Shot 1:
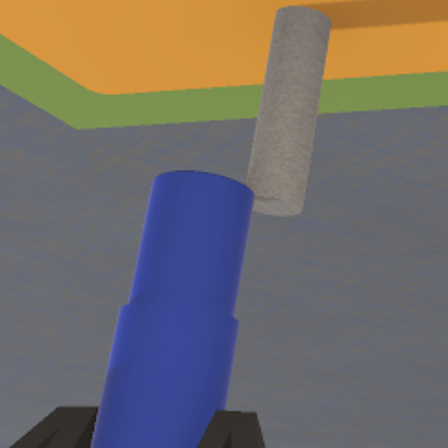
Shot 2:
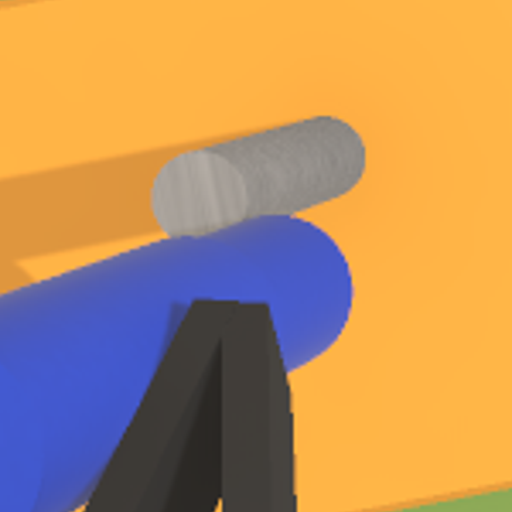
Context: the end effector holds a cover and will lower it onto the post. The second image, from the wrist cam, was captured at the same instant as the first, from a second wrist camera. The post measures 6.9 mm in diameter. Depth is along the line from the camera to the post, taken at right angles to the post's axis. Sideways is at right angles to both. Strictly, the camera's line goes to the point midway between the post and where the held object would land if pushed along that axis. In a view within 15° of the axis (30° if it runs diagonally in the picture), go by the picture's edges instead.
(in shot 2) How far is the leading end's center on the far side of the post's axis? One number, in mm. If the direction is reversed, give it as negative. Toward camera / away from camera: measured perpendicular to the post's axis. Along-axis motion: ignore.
-2.8

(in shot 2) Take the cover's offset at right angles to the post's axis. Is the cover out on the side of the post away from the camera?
No

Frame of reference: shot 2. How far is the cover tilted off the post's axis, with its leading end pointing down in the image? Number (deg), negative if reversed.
0

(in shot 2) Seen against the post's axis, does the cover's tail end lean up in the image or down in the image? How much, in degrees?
0°
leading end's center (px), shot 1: (204,187)
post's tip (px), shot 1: (272,206)
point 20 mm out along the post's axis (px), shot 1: (245,367)
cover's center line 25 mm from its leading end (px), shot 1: (165,398)
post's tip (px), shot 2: (199,198)
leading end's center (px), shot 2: (276,291)
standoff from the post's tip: 0.1 mm
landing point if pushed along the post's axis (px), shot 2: (277,290)
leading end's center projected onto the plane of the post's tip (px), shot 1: (205,185)
